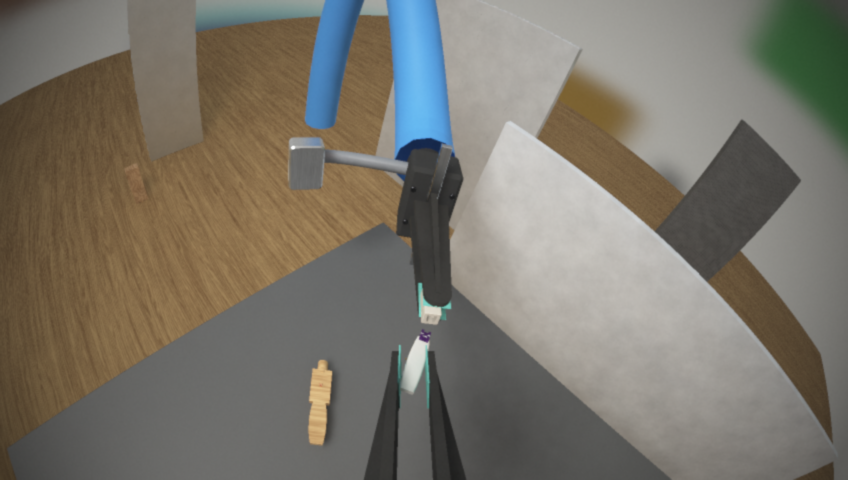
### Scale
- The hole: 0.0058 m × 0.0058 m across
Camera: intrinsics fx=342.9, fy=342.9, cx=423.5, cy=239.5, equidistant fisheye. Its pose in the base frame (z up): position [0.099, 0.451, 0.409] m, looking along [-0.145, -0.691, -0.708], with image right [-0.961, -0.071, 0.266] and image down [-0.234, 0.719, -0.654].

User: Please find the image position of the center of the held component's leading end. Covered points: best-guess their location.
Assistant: [425, 333]
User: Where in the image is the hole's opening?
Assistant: [431, 319]
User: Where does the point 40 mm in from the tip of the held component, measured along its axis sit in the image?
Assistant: [408, 385]
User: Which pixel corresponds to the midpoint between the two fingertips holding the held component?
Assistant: [413, 357]
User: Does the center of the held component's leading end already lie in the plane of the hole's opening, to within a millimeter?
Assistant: no
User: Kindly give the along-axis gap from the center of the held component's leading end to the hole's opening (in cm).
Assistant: 1.3 cm
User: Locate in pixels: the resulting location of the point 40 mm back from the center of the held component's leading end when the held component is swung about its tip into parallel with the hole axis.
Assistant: [427, 397]
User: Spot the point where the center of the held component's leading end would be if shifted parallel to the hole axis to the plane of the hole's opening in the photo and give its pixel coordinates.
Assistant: [424, 316]
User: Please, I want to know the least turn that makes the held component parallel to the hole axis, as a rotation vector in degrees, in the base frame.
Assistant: [-9, -3, 17]
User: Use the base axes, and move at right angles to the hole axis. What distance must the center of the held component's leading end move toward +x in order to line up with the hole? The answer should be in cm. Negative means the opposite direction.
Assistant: -0.5
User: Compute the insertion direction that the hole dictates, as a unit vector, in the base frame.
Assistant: [0.06, -0.99, -0.15]
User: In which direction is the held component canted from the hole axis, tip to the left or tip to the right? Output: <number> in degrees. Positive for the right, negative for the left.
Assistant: 13.1
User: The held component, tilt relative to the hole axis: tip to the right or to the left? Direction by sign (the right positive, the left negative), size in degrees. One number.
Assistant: 13.1
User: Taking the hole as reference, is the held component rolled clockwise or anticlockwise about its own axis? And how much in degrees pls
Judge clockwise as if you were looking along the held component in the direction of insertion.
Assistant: Can't tell exactly from this view: probably between 29.0° clockwise and 13.0° anticlockwise. A closer look or another angle would help.
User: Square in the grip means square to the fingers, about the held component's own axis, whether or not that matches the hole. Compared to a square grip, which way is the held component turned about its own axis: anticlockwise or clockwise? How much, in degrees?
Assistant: Hard to tell from this view: probably between 34.0° clockwise and 8.0° anticlockwise. A closer look or another angle would help.
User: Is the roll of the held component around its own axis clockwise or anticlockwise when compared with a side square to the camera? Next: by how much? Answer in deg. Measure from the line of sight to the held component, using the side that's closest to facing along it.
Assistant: Hard to tell from this view: probably between 40.0° clockwise and 2.0° anticlockwise. A closer look or another angle would help.
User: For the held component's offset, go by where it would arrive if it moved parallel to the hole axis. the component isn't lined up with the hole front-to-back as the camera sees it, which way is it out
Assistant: forward, toward the camera
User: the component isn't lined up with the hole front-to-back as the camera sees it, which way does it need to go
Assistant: back, away from the camera
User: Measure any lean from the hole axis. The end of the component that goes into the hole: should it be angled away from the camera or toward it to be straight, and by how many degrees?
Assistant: Toward the camera, 14.3°
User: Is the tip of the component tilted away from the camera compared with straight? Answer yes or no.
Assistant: yes
